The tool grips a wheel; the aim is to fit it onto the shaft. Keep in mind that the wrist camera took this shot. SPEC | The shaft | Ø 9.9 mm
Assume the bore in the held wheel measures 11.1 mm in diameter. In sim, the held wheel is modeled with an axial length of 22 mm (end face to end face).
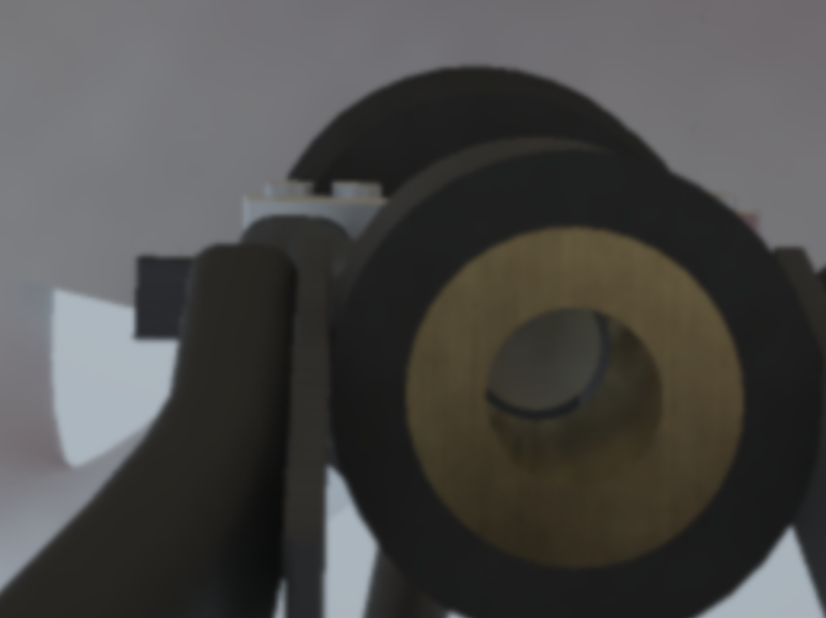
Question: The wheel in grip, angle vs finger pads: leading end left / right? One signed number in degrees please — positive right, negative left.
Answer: 0.1
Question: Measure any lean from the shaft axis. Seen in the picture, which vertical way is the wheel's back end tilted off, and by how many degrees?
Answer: Down, 3.7°
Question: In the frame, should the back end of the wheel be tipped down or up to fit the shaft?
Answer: up
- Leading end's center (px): (536, 344)
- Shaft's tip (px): (534, 342)
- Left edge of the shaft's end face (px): (469, 342)
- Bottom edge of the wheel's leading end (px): (538, 556)
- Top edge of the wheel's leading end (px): (533, 137)
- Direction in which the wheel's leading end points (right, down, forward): [0.03, 0.07, 1.00]
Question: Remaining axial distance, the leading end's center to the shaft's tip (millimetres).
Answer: Hard to tell from nearly end-on: roughly 0 to 7 mm. A look from the side would help.
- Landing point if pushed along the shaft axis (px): (534, 342)
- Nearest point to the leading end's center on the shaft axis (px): (536, 345)
